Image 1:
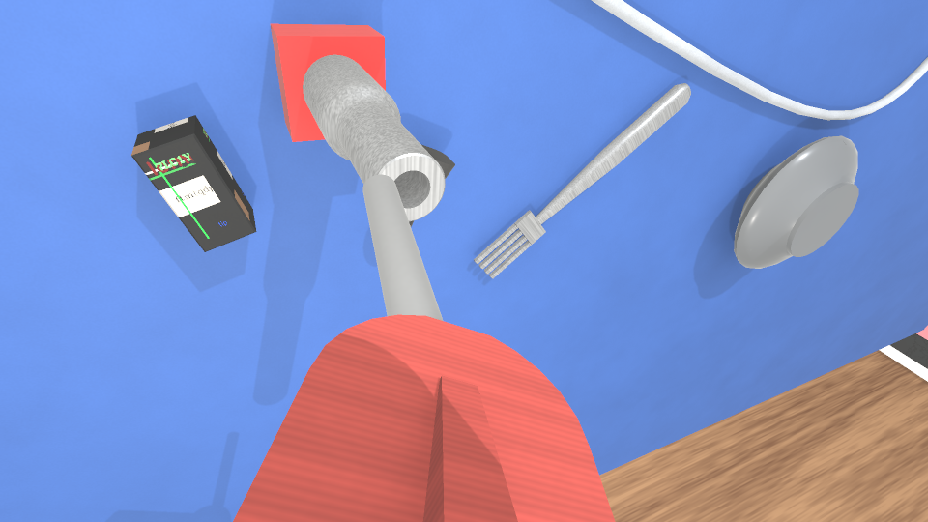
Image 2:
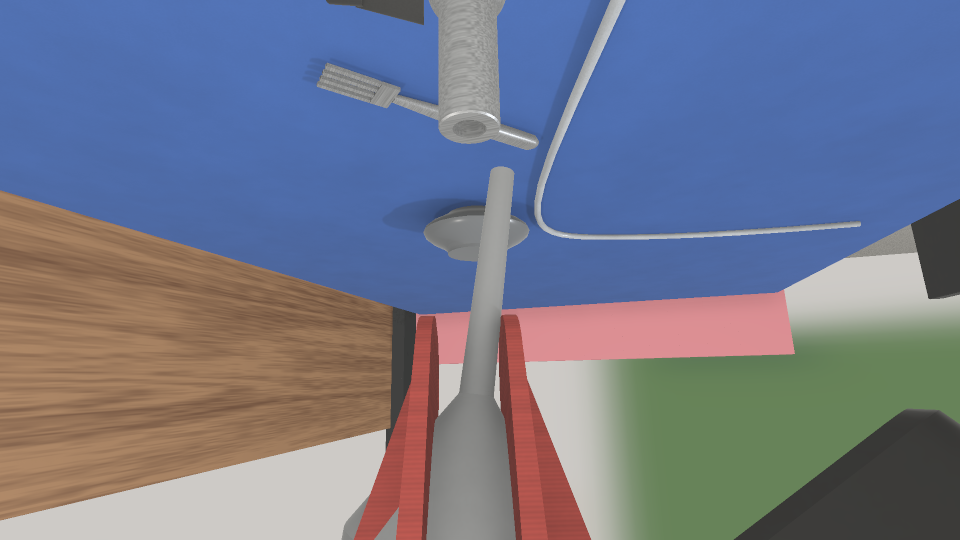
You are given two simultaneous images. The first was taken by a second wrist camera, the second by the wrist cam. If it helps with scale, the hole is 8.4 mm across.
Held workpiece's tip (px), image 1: (379, 189)
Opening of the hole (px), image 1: (411, 189)
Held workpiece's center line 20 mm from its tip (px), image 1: (404, 280)
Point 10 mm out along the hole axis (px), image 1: (428, 213)
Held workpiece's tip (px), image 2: (502, 173)
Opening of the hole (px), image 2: (469, 129)
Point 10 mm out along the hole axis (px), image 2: (470, 166)
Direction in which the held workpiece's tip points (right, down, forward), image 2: [0.12, -0.94, 0.31]
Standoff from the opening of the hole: 18 mm
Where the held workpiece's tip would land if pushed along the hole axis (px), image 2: (499, 94)
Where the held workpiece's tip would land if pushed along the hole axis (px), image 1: (351, 144)
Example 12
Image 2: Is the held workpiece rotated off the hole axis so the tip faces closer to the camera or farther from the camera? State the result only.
Farther
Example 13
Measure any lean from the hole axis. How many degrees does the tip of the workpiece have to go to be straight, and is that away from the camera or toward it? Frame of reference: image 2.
5.6°, toward the camera
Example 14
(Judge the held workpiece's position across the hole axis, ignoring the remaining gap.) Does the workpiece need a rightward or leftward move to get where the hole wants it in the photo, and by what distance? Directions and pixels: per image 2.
Leftward, 7 mm
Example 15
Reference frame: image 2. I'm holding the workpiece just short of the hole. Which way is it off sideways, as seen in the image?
Right.
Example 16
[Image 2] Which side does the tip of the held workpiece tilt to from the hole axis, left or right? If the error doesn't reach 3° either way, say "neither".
Right
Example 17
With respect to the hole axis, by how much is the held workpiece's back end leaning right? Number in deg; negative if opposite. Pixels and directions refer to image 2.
-7.8
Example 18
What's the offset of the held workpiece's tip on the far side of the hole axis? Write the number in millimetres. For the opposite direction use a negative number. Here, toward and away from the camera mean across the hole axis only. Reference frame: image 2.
-14
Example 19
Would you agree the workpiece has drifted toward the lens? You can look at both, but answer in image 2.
Yes
